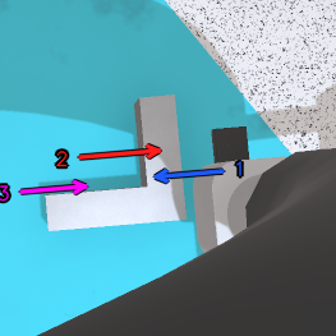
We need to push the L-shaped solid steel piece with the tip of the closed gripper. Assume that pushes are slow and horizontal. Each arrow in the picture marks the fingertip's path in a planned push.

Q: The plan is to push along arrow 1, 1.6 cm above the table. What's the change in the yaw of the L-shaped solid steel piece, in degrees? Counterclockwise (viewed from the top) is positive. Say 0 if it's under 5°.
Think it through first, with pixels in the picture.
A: The push goes from (222, 171) to (156, 176).
In the picture, it goes mostly left.
The center of mass is at (131, 181).
The push's line passes through the center of mass.
Pushing left, through the center of mass, slides it with almost no turn.
Answer: 0
